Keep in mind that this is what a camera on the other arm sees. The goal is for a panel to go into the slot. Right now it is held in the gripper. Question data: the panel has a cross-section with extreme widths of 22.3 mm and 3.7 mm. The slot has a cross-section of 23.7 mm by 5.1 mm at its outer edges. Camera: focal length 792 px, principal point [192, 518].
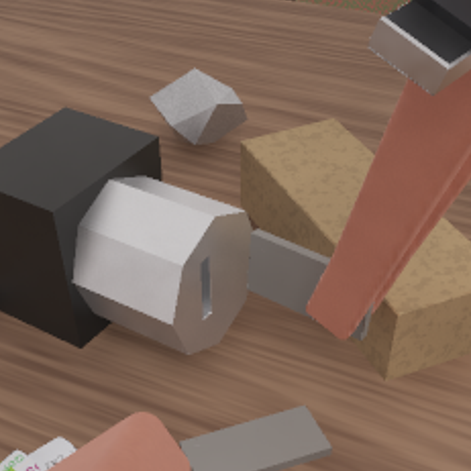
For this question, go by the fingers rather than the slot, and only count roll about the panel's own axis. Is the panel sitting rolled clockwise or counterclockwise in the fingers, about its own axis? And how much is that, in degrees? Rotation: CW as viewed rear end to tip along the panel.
0°
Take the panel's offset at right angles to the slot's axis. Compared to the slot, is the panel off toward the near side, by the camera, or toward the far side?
Toward the far side, 7.3 mm.
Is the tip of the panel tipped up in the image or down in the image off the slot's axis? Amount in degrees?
up, 3°
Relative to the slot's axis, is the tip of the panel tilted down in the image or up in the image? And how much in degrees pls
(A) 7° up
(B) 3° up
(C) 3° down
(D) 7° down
B
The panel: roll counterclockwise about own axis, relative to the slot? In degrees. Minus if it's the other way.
-4
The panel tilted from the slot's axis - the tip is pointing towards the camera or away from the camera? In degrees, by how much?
away, 1°
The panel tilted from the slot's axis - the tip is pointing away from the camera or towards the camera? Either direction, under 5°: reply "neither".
neither
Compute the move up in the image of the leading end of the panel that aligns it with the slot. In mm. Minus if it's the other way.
-14.8
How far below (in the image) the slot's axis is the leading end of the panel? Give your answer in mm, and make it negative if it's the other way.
-14.8
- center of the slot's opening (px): [206, 288]
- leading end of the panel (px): [251, 259]
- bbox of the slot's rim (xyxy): [200, 256, 211, 319]
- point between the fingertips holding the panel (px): [340, 309]
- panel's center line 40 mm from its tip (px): [349, 301]
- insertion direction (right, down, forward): [-0.81, -0.44, 0.39]
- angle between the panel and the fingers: 72°
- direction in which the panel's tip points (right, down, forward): [-0.79, -0.48, 0.39]
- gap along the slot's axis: 9.2 mm
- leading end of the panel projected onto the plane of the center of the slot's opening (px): [230, 251]
